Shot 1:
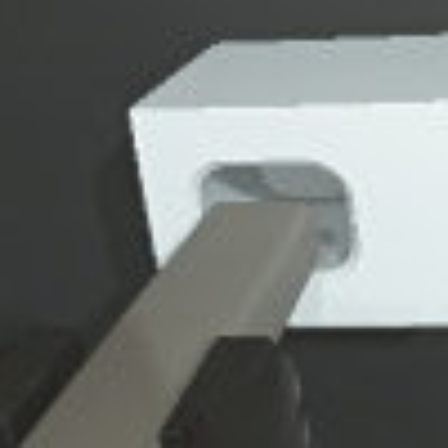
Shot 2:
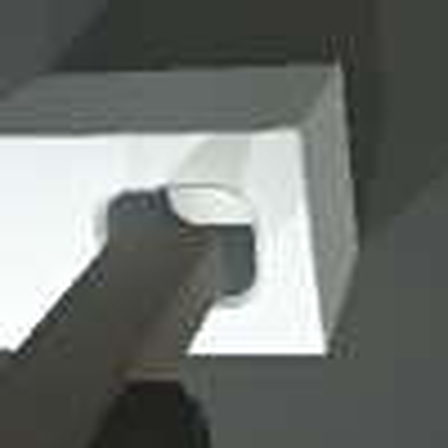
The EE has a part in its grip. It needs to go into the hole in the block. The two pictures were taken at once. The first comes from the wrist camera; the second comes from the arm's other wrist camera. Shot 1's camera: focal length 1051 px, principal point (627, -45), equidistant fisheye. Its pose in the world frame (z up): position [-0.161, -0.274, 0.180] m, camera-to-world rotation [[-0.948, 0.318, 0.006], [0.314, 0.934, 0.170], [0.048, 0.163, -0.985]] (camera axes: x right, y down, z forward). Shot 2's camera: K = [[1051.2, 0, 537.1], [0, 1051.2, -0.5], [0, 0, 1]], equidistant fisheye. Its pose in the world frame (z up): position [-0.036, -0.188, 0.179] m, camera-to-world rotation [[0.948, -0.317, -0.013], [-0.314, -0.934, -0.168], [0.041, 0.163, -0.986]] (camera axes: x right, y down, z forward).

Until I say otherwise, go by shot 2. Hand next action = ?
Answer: It's lined up and straight, so guide it straight in.
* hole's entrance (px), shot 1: (272, 223)
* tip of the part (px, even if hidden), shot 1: (265, 232)
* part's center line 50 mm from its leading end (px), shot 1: (140, 425)
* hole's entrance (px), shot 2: (177, 247)
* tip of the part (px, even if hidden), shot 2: (172, 255)
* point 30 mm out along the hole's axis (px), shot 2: (110, 341)
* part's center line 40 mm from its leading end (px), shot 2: (75, 395)
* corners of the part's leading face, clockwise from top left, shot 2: (119, 226), (217, 225), (226, 283), (129, 283)
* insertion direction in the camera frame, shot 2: [-0.04, -0.16, 0.99]
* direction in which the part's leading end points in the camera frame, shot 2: [-0.04, -0.16, 0.99]
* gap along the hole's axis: 3.1 mm
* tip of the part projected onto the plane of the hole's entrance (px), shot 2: (178, 247)
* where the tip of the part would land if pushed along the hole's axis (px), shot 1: (271, 224)
